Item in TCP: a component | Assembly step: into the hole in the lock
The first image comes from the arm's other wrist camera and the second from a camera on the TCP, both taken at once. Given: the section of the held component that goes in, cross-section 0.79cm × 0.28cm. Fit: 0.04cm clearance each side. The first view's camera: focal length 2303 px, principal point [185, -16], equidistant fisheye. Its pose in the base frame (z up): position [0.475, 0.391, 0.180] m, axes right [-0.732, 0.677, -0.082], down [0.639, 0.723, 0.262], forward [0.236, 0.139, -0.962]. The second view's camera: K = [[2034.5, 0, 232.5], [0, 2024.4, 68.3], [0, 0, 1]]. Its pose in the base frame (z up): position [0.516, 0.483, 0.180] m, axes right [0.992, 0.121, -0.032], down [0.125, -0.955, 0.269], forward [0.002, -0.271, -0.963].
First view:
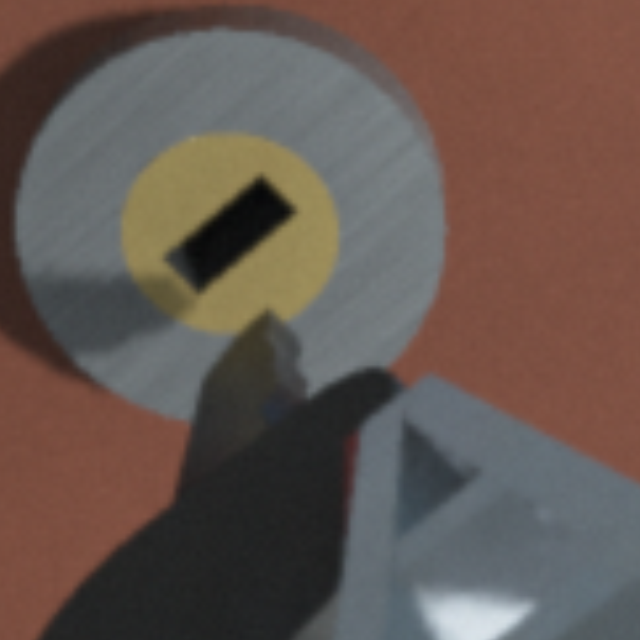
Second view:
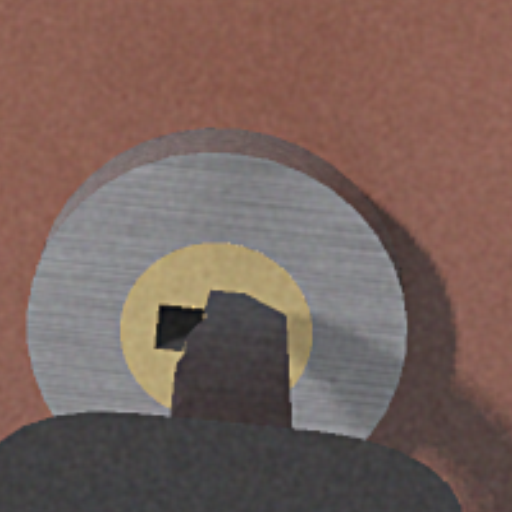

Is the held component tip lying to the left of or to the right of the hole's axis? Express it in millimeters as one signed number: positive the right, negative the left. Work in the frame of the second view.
0.5
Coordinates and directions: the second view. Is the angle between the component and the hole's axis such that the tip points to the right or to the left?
left
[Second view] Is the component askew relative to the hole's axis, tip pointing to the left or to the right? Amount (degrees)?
left, 1.7 degrees
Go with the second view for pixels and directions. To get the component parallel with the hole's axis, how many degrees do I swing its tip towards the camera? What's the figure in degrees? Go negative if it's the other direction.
-0.9
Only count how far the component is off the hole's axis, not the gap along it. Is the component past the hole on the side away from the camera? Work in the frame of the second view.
No
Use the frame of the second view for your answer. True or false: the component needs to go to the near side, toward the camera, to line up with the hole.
False
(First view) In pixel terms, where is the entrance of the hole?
[229, 235]
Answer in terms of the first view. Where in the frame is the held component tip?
[270, 334]
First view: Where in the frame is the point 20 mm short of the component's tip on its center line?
[240, 487]
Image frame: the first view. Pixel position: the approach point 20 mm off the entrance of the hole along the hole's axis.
[206, 365]
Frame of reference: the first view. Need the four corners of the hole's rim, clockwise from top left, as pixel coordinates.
[161, 257], [260, 173], [298, 212], [199, 295]
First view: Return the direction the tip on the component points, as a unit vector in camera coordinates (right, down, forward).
[0.11, -0.27, 0.96]
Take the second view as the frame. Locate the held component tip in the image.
[225, 310]
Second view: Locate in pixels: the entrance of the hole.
[216, 332]
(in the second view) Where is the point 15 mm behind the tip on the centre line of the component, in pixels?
[223, 407]
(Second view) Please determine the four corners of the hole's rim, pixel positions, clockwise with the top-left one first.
[158, 303], [278, 317], [273, 361], [154, 348]
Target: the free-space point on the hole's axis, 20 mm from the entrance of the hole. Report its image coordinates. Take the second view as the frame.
[203, 458]
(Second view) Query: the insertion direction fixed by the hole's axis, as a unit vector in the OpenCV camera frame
[0.03, -0.27, 0.96]
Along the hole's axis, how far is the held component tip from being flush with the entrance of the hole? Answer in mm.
7.1 mm
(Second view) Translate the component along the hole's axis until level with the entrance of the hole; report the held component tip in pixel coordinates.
[229, 272]
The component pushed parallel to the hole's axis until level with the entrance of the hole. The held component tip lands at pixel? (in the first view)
[275, 290]
